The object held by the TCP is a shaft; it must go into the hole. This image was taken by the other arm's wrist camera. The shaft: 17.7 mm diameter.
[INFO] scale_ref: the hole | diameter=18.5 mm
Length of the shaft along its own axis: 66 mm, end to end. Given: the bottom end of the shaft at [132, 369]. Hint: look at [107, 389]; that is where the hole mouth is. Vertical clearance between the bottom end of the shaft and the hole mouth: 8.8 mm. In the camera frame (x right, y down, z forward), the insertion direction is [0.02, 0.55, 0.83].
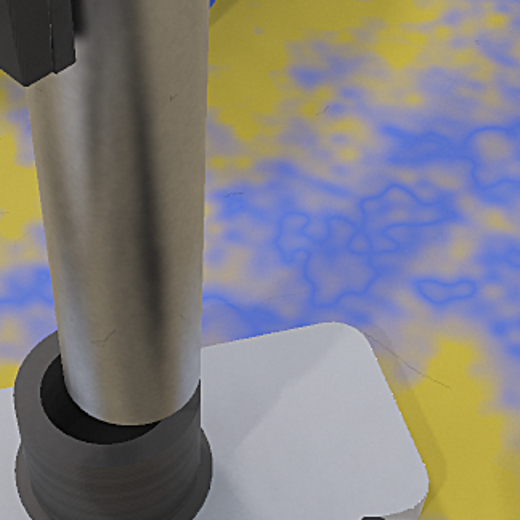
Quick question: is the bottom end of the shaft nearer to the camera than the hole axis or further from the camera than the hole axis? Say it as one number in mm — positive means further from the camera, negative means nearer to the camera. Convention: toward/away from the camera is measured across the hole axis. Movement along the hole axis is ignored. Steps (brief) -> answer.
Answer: Lower end at [132, 369], hole at [107, 389]
Gap along the axis ≈ 8.8 mm
Pushed straight in, it lands at [134, 409]
Its miss has a component of 22.6 px nearer to the camera
Scale that way ≈ 5.9 px/mm
Offset = 22.6 / 5.9 = 3.8 mm
Final answer: -3.8
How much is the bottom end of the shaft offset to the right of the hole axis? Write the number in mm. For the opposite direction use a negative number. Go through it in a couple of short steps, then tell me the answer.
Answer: Lower end at [132, 369], hole at [107, 389]
Gap along the axis ≈ 8.8 mm
Pushed straight in, it lands at [134, 409]
Its miss has a component of 25.5 px to the right
Scale that way ≈ 7.34 px/mm
Offset = 25.5 / 7.34 = 3.5 mm
Final answer: +3.5
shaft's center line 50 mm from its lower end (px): [114, 39]
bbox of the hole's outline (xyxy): [40, 337, 173, 444]
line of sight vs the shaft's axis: 38 degrees
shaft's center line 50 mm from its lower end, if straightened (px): [113, 39]
